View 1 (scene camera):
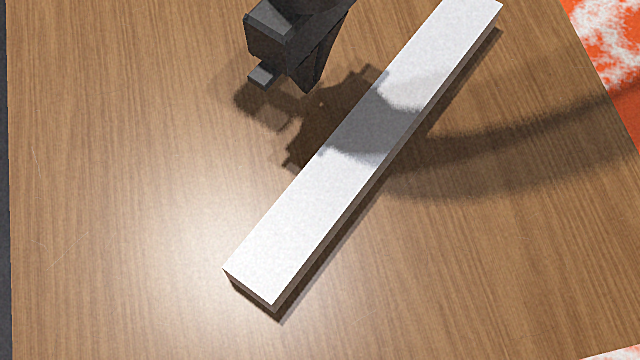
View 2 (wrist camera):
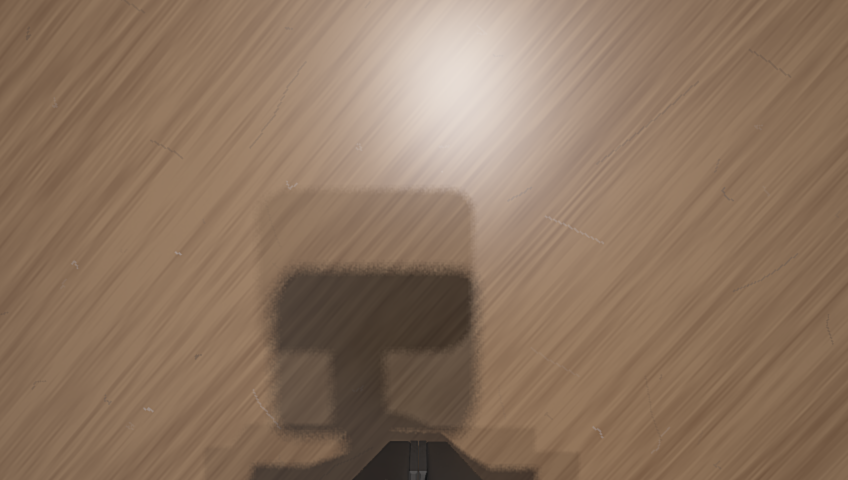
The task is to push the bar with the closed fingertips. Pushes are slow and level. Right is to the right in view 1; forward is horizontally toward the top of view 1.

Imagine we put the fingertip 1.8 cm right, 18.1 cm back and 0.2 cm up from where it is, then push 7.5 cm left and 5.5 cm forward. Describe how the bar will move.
It slides, and turns clockwise by about 15° (seen from above).
